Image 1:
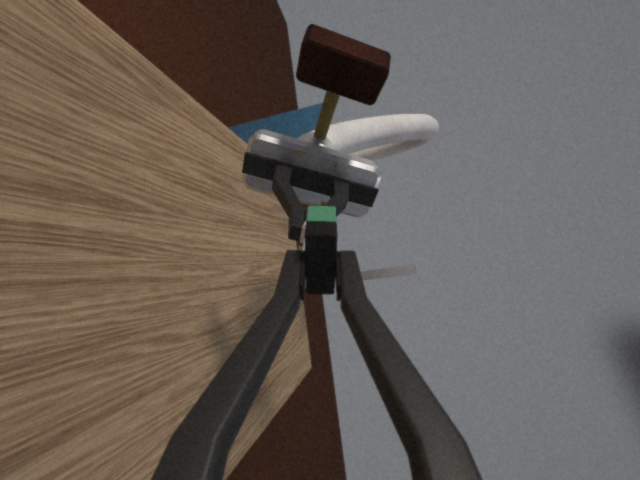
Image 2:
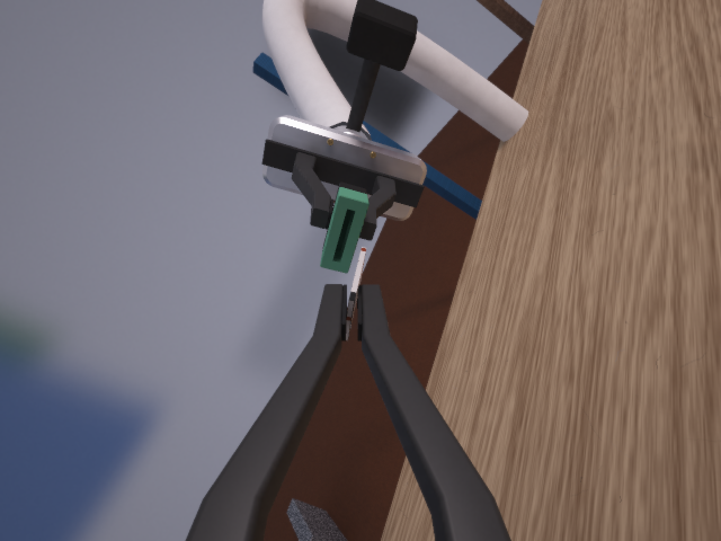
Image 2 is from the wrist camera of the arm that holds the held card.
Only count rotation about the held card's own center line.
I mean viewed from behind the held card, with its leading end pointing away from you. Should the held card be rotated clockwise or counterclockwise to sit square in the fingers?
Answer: counterclockwise
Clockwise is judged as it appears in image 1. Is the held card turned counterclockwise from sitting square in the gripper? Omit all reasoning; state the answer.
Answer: yes
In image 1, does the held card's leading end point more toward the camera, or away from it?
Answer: toward
